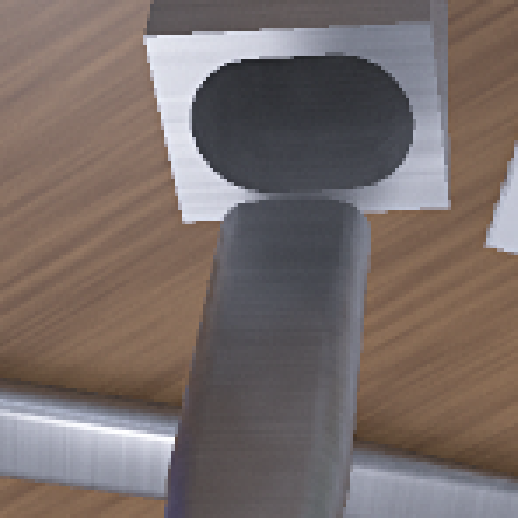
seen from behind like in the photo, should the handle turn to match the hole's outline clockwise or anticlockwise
anticlockwise

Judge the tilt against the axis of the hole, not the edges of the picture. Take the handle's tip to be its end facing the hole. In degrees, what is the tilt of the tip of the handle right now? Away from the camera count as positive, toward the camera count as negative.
+4°

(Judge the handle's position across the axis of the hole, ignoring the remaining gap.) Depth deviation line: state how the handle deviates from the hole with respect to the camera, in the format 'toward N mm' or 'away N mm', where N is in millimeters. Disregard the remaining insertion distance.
away 9 mm

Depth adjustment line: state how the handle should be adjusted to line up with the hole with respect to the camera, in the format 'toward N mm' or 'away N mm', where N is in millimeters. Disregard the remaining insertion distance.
toward 9 mm

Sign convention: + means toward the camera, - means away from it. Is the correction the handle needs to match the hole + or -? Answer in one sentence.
The correction is +.
